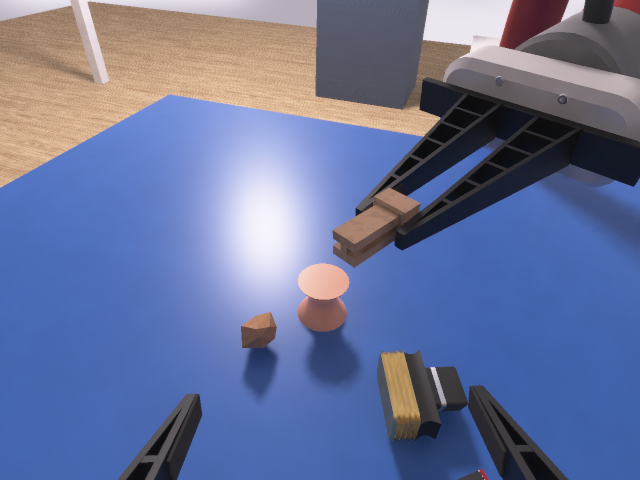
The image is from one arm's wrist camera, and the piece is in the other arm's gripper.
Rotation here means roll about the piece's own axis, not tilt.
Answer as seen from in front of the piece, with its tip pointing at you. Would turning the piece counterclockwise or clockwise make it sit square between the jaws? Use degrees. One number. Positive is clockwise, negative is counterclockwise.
2
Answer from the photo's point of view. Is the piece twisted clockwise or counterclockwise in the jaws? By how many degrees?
Counterclockwise, 2°
